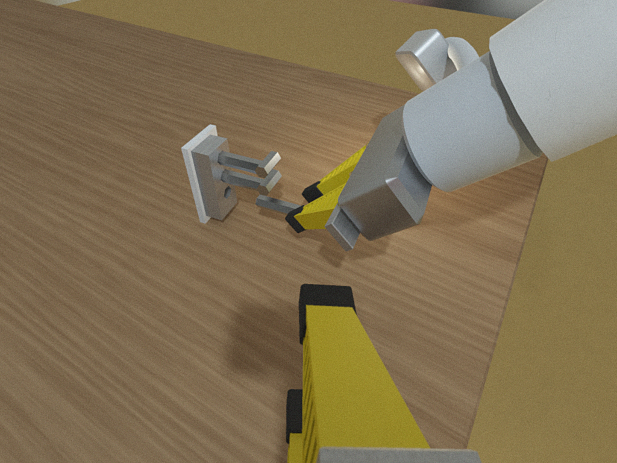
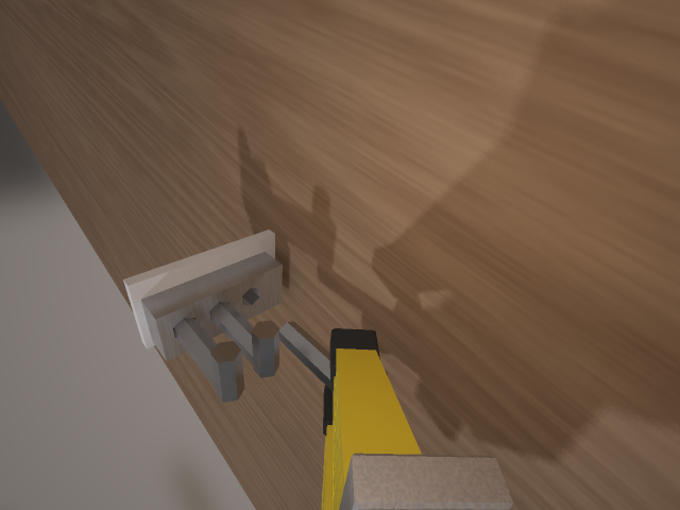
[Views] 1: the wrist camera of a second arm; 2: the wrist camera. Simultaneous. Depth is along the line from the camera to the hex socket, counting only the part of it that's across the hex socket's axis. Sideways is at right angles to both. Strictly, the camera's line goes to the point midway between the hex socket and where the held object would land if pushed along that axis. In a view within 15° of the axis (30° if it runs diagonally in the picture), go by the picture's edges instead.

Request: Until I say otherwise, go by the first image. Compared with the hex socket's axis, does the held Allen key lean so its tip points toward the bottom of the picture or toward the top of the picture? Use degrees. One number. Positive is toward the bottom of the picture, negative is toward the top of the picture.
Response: 0
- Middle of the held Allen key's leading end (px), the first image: (258, 200)
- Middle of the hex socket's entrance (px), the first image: (227, 192)
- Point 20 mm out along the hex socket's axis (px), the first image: (250, 198)
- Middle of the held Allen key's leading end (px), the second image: (285, 329)
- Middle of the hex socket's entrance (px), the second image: (251, 296)
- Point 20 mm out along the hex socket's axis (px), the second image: (277, 320)
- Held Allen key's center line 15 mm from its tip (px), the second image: (309, 351)
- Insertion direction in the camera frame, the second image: [-0.70, -0.45, 0.55]
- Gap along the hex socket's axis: 26.3 mm
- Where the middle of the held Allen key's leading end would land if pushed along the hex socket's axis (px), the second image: (250, 297)
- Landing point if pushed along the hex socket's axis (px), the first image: (227, 192)
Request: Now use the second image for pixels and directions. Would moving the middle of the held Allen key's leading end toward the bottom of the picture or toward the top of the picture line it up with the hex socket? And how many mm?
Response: Up, 0.3 mm
